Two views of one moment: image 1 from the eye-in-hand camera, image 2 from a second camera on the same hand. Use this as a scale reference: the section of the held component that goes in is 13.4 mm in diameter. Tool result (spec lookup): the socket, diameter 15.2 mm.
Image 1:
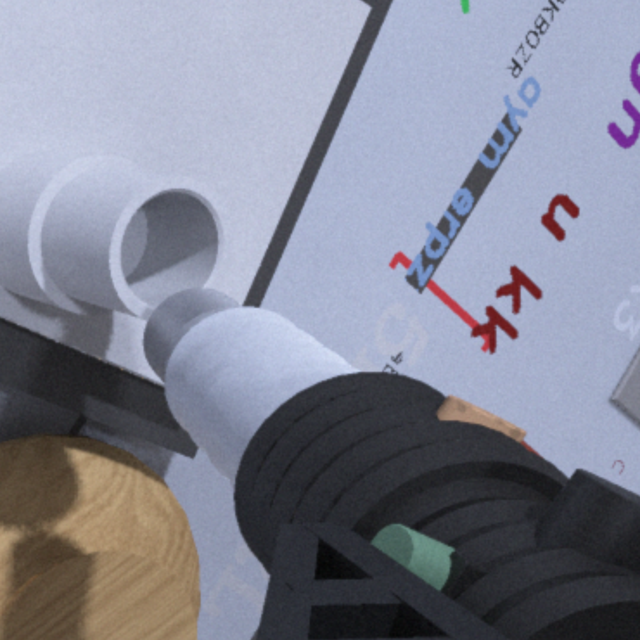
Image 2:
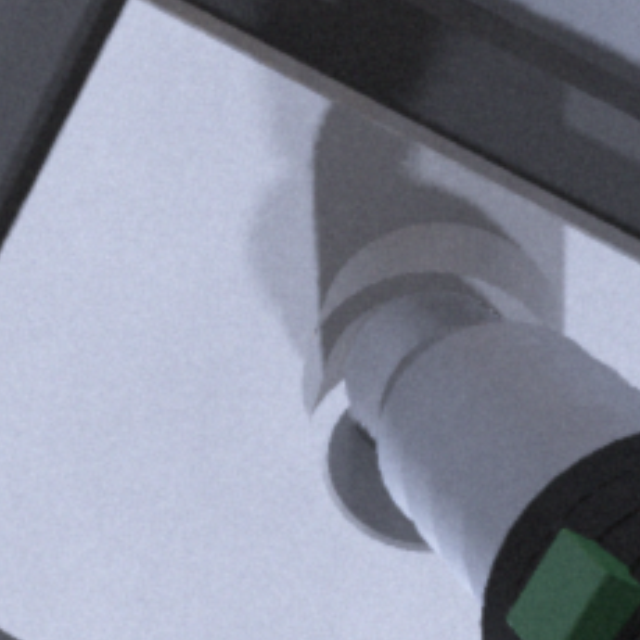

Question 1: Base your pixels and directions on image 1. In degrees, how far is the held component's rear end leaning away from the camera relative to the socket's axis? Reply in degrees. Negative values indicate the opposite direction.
-18.0
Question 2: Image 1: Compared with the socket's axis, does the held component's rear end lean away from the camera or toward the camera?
Toward
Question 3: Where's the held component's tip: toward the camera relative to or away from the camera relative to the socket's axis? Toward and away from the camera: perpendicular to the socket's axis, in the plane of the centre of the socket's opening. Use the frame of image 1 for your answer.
Away
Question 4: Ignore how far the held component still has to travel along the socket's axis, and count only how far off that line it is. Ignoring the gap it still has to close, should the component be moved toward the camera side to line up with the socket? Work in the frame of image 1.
Yes
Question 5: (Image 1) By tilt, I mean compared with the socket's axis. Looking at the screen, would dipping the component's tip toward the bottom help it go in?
Yes
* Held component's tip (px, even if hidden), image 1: (193, 336)
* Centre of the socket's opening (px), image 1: (172, 250)
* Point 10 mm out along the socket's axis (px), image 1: (225, 261)
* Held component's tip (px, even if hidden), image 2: (426, 369)
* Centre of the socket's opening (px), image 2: (419, 465)
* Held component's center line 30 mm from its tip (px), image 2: (575, 510)
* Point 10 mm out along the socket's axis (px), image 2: (412, 516)
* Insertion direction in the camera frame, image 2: [0.34, -0.34, 0.88]
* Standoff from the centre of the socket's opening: 5 mm
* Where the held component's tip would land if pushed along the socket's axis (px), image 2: (430, 348)
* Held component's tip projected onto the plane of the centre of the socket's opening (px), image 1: (170, 329)
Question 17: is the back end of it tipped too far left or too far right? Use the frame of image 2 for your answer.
right
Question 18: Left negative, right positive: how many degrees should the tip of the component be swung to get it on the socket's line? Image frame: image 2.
19.7°
